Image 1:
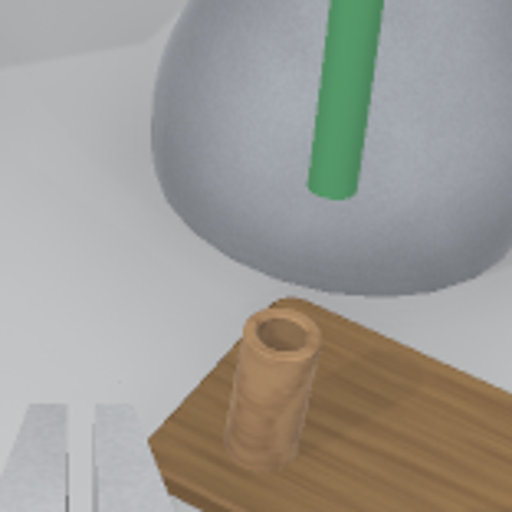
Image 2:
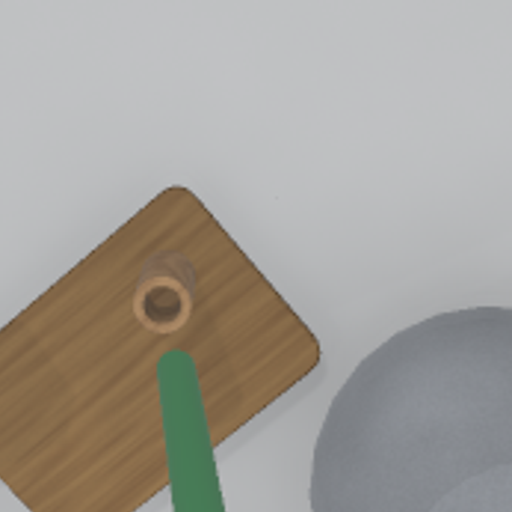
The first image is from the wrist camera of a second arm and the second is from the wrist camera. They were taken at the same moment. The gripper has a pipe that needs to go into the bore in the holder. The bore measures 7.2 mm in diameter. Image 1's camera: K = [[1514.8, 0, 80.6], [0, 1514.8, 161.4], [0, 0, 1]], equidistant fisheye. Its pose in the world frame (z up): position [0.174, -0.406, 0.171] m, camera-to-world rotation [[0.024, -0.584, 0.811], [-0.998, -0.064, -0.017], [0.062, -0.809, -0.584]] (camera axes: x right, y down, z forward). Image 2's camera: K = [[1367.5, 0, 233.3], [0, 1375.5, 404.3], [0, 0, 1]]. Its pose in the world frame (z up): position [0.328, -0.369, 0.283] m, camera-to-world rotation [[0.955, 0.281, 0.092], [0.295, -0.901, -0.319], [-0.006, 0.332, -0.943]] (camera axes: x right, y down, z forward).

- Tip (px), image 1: (332, 186)
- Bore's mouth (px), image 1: (283, 332)
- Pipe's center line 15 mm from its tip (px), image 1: (345, 89)
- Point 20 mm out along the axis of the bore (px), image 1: (304, 222)
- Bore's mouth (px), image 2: (162, 306)
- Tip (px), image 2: (176, 368)
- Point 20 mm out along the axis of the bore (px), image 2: (155, 335)
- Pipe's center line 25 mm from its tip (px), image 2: (183, 416)
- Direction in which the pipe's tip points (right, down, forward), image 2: [-0.09, -0.33, 0.94]
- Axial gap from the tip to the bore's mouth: 22.6 mm
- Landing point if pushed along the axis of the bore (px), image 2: (181, 332)
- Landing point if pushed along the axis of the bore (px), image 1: (307, 310)
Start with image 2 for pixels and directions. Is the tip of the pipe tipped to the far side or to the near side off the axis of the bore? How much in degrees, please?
1.1 degrees to the far side
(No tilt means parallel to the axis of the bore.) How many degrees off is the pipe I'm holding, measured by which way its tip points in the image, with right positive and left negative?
-5.4°
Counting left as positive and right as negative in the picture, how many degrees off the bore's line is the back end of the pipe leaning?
-5.4°
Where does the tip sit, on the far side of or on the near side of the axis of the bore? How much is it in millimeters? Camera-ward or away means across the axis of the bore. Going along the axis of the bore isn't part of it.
4.5 mm to the far side
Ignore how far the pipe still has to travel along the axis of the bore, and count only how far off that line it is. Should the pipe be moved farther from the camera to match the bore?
No
